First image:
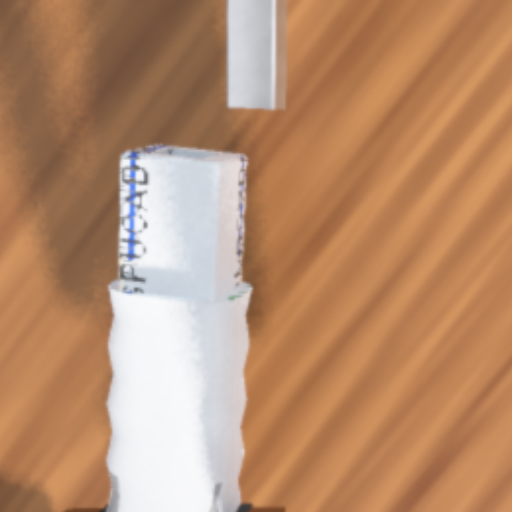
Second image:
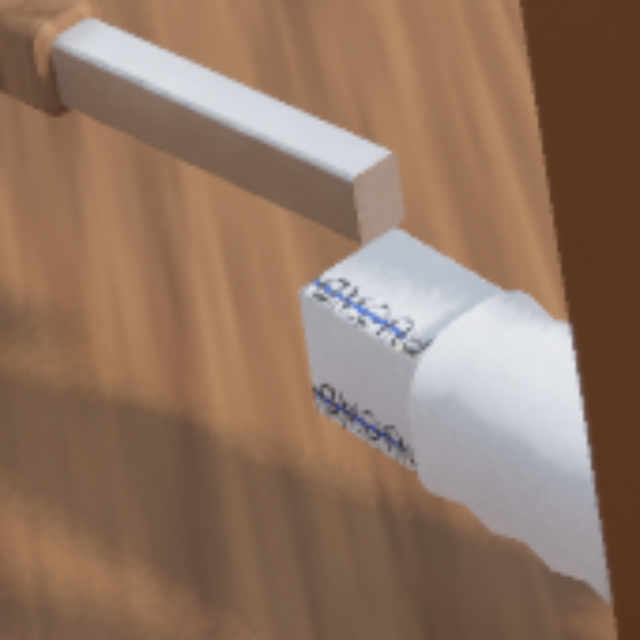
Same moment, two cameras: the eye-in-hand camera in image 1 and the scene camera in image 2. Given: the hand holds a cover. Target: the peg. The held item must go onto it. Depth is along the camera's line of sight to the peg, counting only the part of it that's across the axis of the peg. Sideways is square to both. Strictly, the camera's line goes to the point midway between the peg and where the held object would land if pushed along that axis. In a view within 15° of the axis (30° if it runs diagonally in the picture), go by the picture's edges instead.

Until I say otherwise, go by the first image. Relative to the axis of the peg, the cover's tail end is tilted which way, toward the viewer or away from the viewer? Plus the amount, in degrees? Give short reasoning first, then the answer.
Leading end at (186, 153)
30 mm back along its center line: (177, 452)
If it were straight, that would be at (189, 457)
The difference has a component of 4.4 px away from the viewer
At about 2.4 px/mm, that's 4.4 / 2.4 = 1.8 mm
Its tail end leans asin(1.8 / 30) = 3° that way, so its leading end points toward the viewer
Answer: away, 3 deg
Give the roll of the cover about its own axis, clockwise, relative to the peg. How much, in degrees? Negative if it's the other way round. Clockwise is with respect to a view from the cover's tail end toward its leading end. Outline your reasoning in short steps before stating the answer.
Across its leading end, its midline runs from (137, 147) to (234, 158)
Matched to the peg, that would run from (137, 147) to (235, 158)
So it's rolled about 1° anticlockwise
Answer: -1
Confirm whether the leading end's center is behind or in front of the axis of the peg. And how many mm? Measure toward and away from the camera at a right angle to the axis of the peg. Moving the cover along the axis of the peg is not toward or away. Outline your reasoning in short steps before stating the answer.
The first image: leading end at (186, 153), peg at (256, 108)
The second image: leading end at (355, 318), peg at (379, 199)
Let g be the gap along the axis, d the offset away from the first image's camera, and s the offset to the right in the first image
s ≈ -6.5 mm
In the first image it looks 4.5 mm out along the axis: 1.0 g = 4.5
In the second image it looks 8.2 mm across the axis (down is positive): 0.84 d - 0.54 s = 8.2
Solving: g = 4.5 mm, d = 5.6 mm
Answer: behind, 5.6 mm
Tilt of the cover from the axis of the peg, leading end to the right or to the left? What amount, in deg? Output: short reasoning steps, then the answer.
Leading end at (186, 153)
30 mm back along its center line: (177, 452)
If it were straight, that would be at (189, 457)
The difference has a component of 12.4 px to the left
At about 10.02 px/mm, that's 12.4 / 10.02 = 1.2 mm
Its tail end leans asin(1.2 / 30) = 2° that way, so its leading end points to the right
Answer: right, 2 deg
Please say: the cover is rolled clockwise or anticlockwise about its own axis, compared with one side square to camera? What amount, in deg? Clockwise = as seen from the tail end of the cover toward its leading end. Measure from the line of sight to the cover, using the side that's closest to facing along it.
anticlockwise, 16 deg
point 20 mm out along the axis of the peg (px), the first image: (256, 325)
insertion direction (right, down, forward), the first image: [0.05, -0.96, -0.28]
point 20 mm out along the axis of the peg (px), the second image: (585, 293)
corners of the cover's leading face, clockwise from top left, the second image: (295, 287), (396, 222), (412, 347), (314, 413)
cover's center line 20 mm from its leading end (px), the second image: (554, 439)
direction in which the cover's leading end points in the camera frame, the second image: [-0.66, -0.30, 0.68]
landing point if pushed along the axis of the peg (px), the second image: (310, 296)
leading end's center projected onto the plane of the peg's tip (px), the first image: (185, 104)
